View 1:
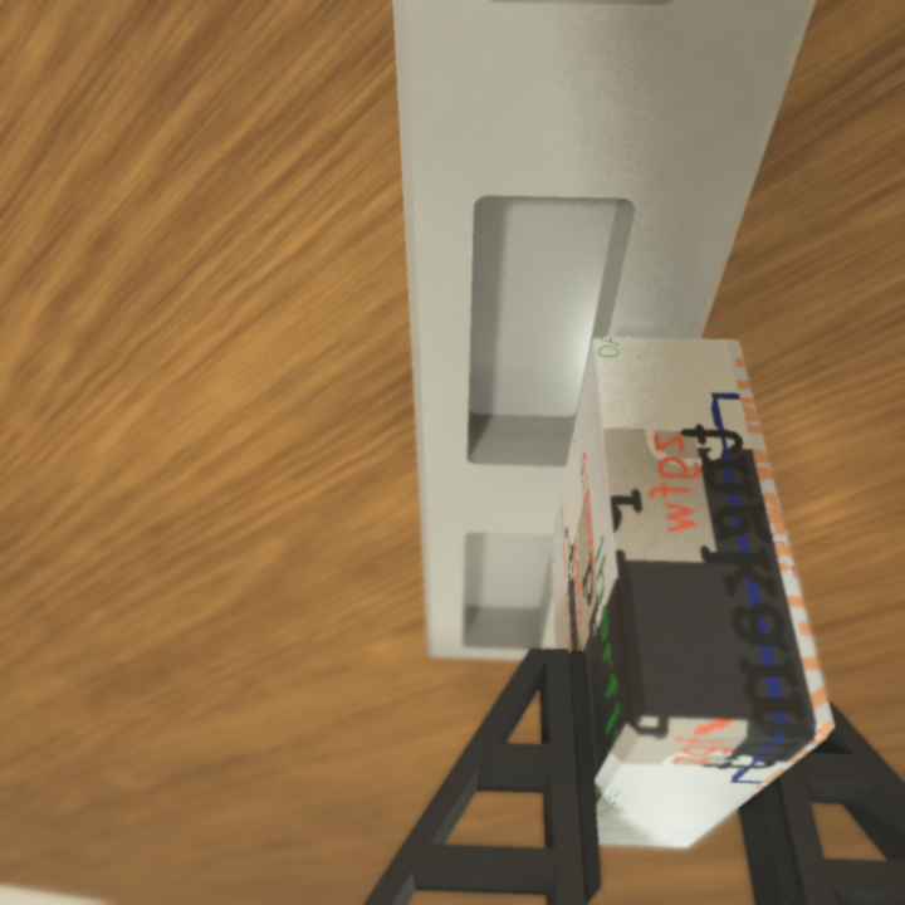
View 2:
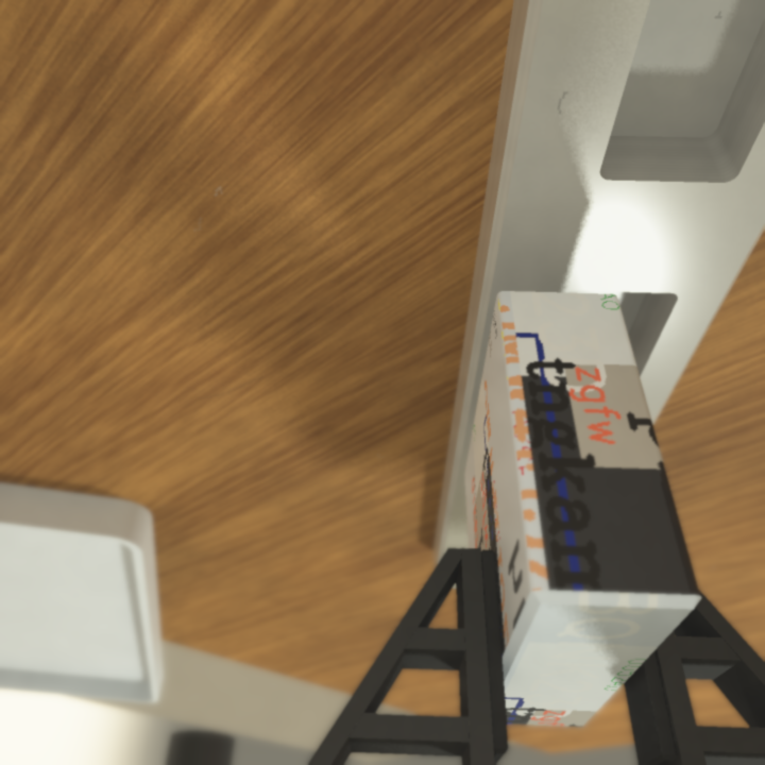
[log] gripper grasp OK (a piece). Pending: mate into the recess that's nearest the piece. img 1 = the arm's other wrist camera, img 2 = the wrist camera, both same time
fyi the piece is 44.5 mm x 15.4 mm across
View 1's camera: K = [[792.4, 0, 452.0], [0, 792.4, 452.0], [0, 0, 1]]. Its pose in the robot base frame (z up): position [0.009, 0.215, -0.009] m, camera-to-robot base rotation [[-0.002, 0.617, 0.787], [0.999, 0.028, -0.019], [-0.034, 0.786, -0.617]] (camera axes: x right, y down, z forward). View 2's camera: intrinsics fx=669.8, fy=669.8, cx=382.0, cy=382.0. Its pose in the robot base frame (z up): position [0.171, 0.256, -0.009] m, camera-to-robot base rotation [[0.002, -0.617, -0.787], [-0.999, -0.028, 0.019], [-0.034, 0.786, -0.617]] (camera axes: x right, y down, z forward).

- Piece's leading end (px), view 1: (627, 456)
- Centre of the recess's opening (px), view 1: (536, 355)
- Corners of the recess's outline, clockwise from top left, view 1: (473, 195), (637, 198), (580, 467), (466, 464)
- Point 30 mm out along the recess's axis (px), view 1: (545, 563)
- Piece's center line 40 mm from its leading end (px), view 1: (667, 787)
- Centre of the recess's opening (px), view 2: (584, 388)
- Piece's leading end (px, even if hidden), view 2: (527, 396)
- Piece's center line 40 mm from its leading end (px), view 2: (564, 665)
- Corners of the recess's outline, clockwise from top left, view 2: (564, 290), (681, 293), (599, 459), (514, 457)
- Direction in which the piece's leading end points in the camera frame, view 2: [0.03, -0.77, 0.64]
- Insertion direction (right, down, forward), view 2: [0.03, -0.79, 0.62]
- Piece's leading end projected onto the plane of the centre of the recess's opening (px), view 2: (522, 352)
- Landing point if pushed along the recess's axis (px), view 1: (621, 404)
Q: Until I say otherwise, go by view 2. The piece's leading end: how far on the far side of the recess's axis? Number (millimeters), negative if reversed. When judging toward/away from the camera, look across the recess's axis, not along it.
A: -12
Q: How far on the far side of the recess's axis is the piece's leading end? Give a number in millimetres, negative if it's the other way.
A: -12
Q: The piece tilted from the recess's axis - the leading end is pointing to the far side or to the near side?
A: Far side
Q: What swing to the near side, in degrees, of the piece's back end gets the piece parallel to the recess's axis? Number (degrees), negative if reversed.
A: -2
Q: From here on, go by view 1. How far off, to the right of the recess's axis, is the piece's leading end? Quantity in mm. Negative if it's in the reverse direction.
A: +10
